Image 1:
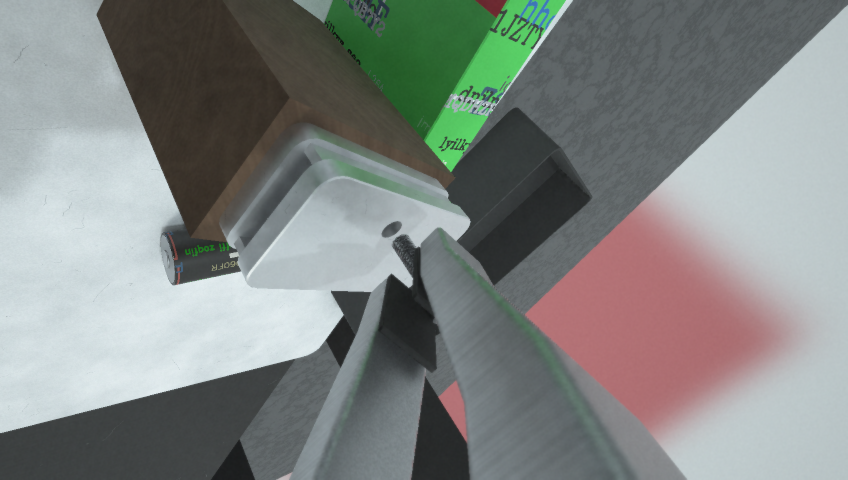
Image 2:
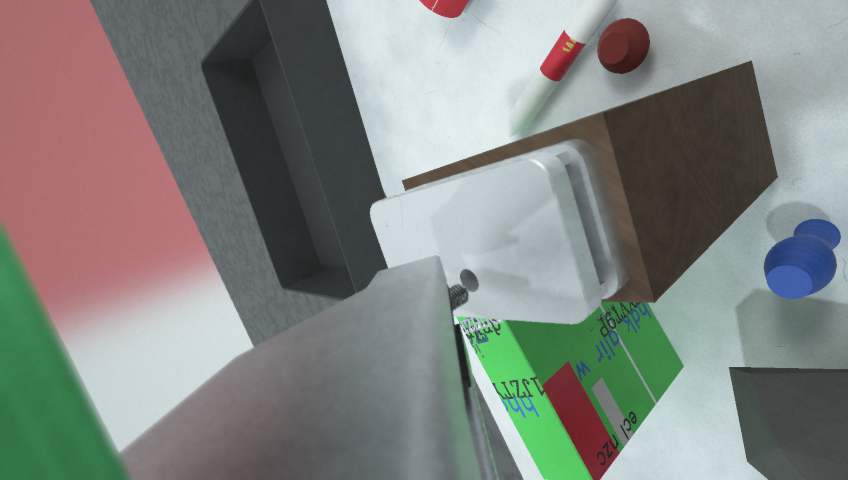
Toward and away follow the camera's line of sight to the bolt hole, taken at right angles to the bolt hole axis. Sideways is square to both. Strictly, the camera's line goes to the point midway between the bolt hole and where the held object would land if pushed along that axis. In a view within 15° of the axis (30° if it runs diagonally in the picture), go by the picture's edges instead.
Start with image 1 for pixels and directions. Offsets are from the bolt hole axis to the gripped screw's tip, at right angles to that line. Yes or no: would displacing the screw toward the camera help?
No
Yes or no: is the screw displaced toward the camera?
Yes
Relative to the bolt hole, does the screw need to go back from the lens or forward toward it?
Back from the lens, 2.6 mm.
